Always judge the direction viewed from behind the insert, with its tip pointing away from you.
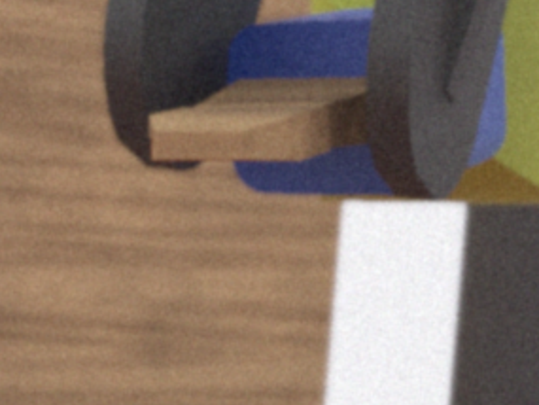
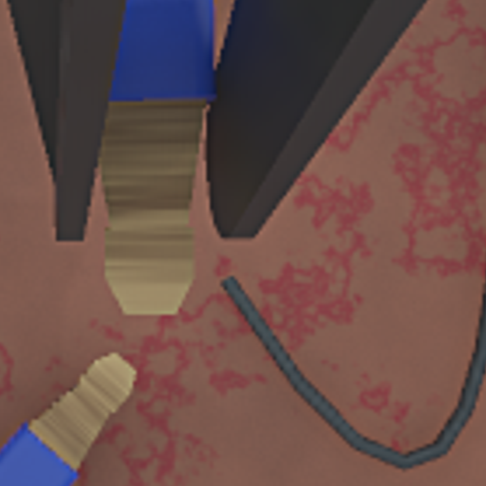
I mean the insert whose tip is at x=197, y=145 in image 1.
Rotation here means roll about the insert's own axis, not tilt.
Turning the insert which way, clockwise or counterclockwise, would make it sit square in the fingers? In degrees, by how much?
Counterclockwise, 6°

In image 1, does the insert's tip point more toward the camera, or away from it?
Toward
